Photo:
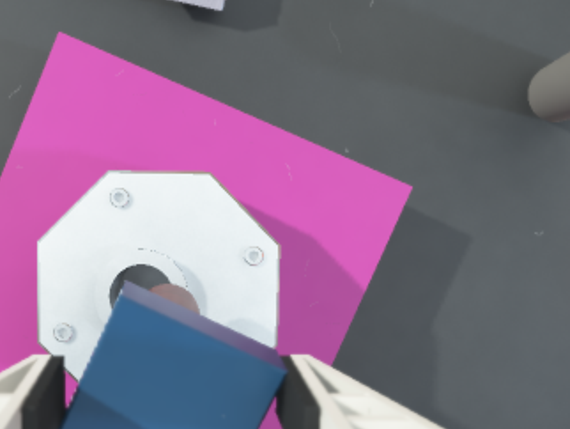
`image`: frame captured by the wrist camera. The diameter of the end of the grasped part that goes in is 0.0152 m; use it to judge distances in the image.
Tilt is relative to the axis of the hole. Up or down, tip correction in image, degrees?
Down 7°

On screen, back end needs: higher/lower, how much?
Higher, 7°

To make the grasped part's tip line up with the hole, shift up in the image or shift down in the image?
up
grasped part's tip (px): (167, 315)
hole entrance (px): (141, 296)
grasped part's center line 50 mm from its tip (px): (166, 369)
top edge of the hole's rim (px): (141, 264)
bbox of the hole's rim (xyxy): [109, 264, 173, 328]
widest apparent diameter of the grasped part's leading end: 63 px
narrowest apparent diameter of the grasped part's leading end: 62 px
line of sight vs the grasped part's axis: 11°
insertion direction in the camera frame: [0.01, -0.10, 0.99]
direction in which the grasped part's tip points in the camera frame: [0.00, -0.21, 0.98]

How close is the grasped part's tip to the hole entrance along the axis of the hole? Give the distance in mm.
Can't tell exactly when looking along the axis: roughly 4 to 25 mm. A side view would settle it.
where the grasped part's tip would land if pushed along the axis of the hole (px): (168, 310)
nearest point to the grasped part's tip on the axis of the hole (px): (138, 300)
